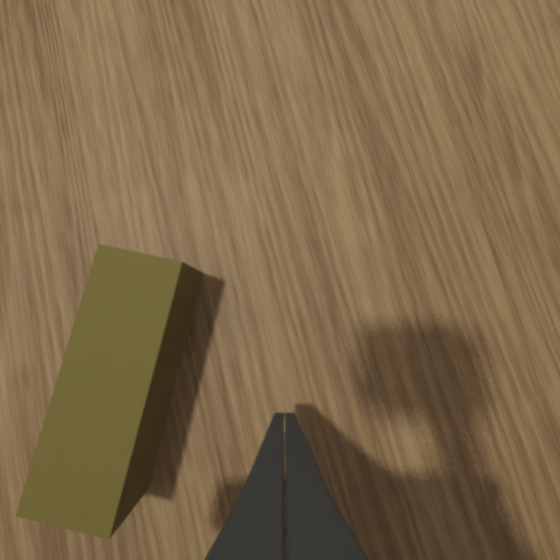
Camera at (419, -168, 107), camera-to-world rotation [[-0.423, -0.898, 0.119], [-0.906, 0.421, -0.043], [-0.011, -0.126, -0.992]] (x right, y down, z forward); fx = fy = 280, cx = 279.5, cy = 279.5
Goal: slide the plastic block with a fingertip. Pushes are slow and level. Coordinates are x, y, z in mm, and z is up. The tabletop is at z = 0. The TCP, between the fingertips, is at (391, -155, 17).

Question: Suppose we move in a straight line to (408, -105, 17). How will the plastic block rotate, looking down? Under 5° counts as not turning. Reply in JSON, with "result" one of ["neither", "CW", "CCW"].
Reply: {"result": "CW"}

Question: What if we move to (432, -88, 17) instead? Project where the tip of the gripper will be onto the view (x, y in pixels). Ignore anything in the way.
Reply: (33, 386)

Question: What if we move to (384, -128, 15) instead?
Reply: (212, 477)
